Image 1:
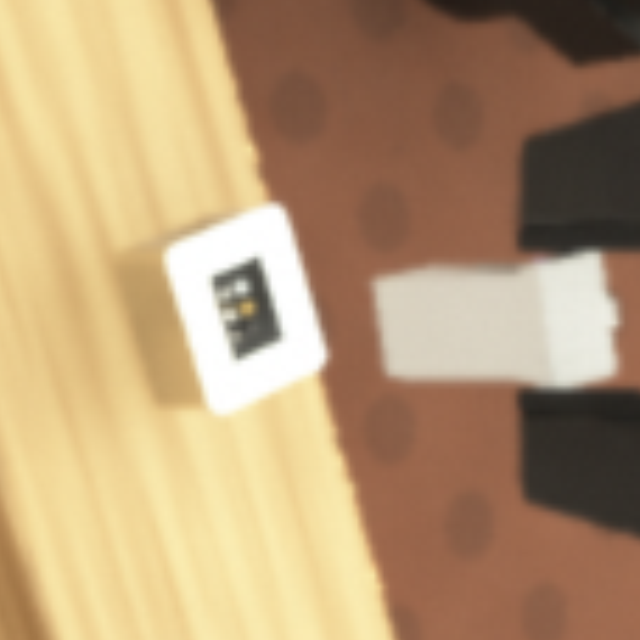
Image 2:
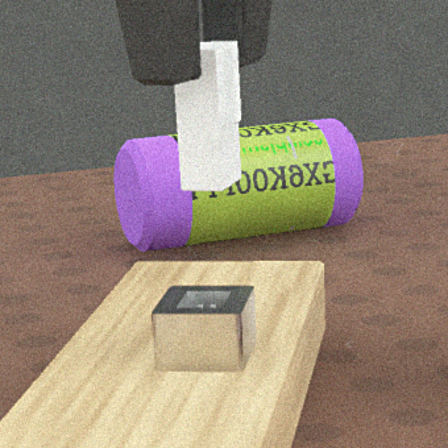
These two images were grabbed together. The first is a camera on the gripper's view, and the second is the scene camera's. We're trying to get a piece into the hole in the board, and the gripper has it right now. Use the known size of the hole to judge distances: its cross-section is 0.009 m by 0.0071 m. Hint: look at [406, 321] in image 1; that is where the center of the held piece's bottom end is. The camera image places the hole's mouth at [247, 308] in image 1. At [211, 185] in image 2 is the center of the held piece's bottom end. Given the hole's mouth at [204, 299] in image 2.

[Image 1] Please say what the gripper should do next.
Turn the piece 9 degrees anticlockwise, as seen from its tail end. Shift the piece 1.5 mm toward the top of the picture and 3.2 mm toward the viewer. Then guide it straight in.
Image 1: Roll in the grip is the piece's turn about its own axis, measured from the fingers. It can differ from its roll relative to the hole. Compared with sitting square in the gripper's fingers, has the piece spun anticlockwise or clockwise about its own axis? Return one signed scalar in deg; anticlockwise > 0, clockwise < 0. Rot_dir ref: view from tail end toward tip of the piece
11
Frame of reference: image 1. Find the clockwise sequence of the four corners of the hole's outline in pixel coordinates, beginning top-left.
[205, 274], [262, 250], [288, 341], [232, 367]
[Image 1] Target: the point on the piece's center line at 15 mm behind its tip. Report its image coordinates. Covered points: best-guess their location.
[529, 320]
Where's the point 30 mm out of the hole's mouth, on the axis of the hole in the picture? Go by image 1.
[472, 301]
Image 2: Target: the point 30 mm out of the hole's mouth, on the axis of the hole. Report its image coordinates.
[194, 104]
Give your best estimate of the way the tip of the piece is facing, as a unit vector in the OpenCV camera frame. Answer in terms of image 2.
[0.05, 0.94, 0.33]
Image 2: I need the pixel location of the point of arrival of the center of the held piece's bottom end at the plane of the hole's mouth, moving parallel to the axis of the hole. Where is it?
[217, 304]
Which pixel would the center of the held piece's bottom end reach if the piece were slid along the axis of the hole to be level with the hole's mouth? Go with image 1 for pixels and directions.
[274, 324]
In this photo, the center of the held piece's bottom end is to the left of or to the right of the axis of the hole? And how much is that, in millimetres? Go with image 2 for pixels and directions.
2.0 mm right
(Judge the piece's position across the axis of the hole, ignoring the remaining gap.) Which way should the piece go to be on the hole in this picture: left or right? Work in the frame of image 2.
left
